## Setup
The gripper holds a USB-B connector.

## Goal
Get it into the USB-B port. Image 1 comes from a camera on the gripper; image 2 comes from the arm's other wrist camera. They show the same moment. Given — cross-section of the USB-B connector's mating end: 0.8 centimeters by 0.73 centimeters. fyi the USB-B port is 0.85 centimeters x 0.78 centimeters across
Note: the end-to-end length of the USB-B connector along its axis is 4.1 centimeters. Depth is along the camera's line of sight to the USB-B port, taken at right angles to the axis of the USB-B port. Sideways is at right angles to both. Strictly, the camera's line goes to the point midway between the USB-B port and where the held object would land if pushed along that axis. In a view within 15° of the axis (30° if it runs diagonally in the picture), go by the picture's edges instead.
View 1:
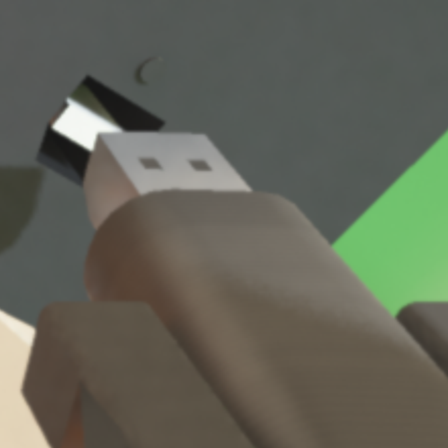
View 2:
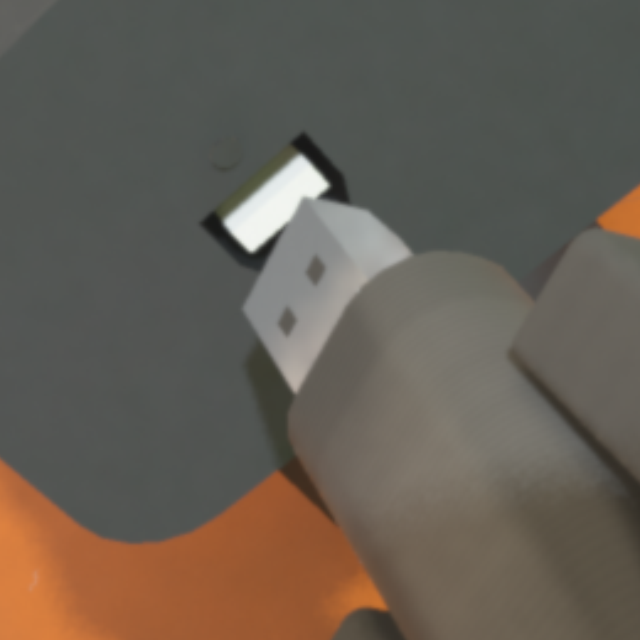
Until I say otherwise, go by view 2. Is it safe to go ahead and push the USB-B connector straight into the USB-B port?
No. Swing the USB-B connector's rear end 2.5° right, pivoting on its leading end. Turn it 28.0° clockwise, as seen from its rear end. Shift the USB-B connector 0.9 mm to the far side. Then push it straight in.
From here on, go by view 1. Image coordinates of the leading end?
(136, 175)
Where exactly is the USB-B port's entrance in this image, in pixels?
(94, 138)
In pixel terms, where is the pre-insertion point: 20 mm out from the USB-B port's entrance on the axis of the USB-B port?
(187, 261)
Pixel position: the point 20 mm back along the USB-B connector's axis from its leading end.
(233, 314)
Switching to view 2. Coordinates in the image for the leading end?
(322, 263)
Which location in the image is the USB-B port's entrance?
(284, 214)
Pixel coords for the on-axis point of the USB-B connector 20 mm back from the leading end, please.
(455, 443)
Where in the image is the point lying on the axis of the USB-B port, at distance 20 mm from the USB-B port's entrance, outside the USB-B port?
(410, 358)
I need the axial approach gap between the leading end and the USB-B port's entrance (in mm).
8.6
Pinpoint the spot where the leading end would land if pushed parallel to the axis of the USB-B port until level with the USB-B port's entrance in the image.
(274, 207)
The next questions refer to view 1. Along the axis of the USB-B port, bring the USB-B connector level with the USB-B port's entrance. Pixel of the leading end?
(100, 128)
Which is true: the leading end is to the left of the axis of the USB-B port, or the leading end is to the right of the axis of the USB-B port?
right
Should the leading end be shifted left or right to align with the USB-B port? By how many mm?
0.8 mm left
